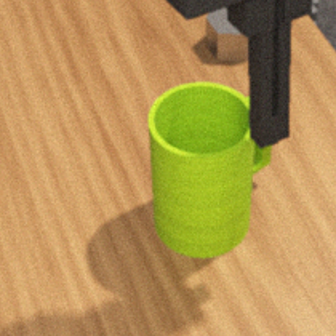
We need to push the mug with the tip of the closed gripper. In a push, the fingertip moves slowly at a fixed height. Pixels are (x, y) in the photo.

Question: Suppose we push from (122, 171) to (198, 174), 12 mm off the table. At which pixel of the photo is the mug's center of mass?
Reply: (208, 172)

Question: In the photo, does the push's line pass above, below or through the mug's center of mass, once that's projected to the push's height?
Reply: Above it

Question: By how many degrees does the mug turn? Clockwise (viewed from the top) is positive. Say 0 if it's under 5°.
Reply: 20
